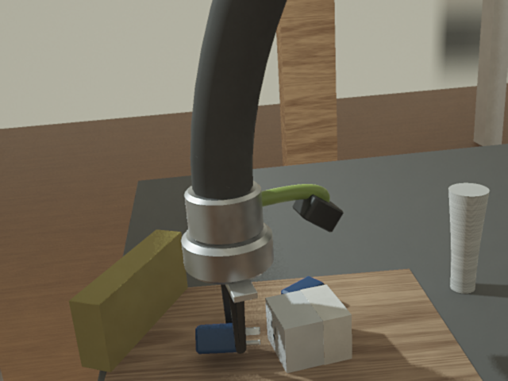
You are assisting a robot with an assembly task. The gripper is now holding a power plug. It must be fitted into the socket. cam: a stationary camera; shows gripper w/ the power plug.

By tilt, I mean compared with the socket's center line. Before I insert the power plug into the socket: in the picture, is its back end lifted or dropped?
Lifted
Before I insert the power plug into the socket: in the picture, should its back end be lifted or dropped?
Dropped
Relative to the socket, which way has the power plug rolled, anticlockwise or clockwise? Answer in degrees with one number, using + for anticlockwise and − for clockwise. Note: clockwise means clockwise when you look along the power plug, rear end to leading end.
+30
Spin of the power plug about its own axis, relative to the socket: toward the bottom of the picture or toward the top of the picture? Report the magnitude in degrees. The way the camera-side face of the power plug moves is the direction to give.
Up, 30 degrees
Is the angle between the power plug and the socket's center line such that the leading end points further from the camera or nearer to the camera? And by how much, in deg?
Nearer, 15 degrees
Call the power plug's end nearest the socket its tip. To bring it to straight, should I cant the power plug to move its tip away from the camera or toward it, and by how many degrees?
Tip away from the camera, 15°
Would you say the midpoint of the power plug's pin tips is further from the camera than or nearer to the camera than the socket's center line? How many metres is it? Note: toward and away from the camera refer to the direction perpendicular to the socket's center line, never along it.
Unclear from this view: somewhere between 0.004 m nearer and 0.015 m further. A closer look or another angle would help.
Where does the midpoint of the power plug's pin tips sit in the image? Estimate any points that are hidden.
[260, 336]
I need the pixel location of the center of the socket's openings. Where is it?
[273, 331]
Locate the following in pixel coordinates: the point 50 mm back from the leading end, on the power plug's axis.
[208, 338]
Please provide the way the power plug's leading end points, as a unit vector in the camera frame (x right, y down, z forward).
[1.00, -0.06, -0.05]
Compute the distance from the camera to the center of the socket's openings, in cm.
58.7 cm
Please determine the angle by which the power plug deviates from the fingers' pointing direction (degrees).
91 degrees
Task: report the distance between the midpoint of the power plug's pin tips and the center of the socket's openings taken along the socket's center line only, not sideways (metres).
0.014 m
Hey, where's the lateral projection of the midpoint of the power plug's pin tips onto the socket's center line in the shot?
[259, 334]
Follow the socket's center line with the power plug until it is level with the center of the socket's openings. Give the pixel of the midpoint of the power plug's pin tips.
[274, 332]
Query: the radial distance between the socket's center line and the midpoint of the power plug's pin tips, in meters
0.002 m
